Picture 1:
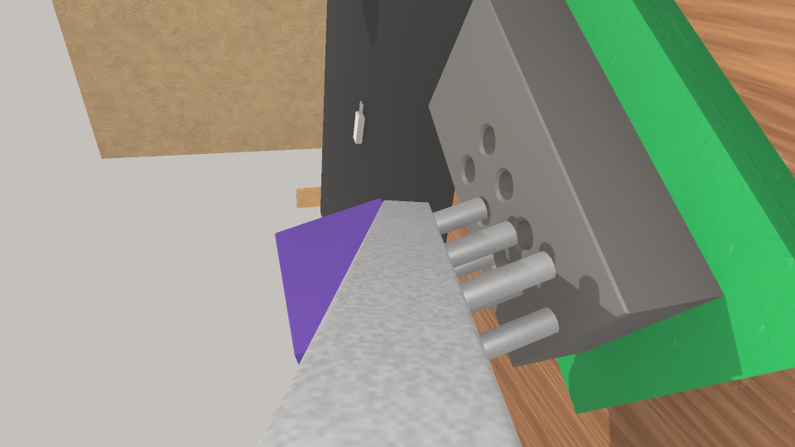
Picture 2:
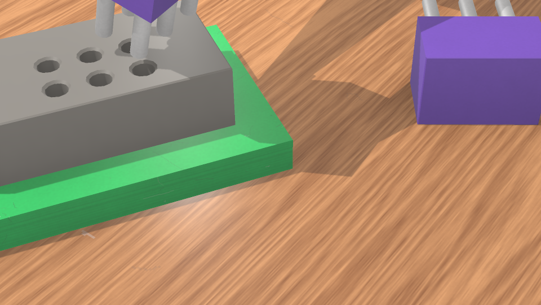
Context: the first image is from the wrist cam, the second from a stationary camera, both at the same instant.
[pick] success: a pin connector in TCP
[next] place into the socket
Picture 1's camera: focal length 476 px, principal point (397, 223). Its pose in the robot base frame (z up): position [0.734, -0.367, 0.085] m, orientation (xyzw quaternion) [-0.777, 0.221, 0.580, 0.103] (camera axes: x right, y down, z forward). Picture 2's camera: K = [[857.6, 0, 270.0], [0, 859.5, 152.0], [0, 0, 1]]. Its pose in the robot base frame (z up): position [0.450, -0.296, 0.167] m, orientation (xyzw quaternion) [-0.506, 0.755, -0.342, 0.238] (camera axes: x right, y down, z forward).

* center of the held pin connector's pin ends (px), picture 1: (514, 259)
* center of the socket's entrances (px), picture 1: (492, 199)
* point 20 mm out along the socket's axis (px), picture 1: (409, 207)
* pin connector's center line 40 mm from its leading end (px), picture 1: (313, 334)
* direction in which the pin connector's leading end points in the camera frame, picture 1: [0.93, -0.32, 0.16]
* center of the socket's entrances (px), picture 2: (95, 66)
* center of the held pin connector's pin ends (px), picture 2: (147, 20)
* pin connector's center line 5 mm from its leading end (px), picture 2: (148, 7)
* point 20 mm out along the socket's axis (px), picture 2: (84, 3)
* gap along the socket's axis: 5.3 mm
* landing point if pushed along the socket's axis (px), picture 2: (148, 36)
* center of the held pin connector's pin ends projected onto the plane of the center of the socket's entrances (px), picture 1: (537, 256)

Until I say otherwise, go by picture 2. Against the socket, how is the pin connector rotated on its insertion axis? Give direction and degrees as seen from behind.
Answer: Anticlockwise 38°

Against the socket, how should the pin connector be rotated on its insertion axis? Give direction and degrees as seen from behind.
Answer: Clockwise 38°

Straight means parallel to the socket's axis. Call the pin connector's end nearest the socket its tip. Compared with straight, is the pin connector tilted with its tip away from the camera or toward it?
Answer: It's tilted with its tip away from the camera.

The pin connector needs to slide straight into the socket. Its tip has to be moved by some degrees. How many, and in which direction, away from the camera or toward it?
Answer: 12 degrees, toward the camera.

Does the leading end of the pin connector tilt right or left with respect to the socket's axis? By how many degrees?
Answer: left, 10°

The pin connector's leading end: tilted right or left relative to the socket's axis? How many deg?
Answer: left, 10°

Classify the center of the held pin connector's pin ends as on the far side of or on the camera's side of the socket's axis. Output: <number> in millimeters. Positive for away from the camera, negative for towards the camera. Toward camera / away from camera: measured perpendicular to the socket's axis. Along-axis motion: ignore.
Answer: 11.4
